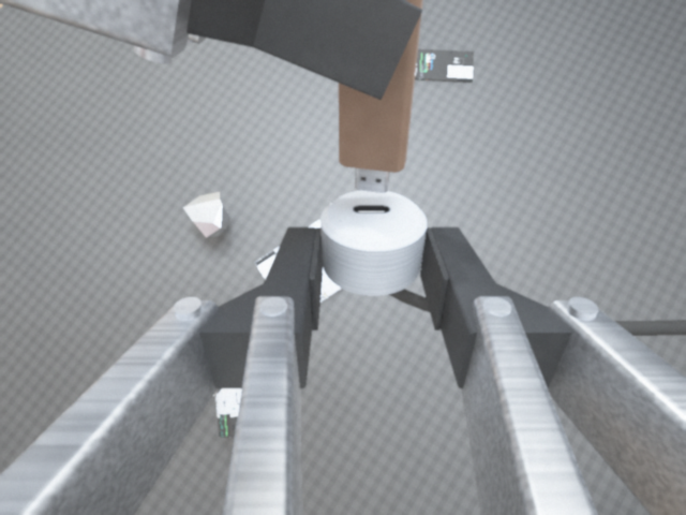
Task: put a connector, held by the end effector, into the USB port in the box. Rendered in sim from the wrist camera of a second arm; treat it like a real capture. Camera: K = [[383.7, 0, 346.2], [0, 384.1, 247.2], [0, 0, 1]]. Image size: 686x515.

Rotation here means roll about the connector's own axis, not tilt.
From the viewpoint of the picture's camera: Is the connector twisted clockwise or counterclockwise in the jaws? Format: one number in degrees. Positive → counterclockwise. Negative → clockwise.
-19

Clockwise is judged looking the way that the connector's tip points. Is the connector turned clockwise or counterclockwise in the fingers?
Clockwise

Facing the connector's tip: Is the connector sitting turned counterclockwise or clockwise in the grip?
Counterclockwise
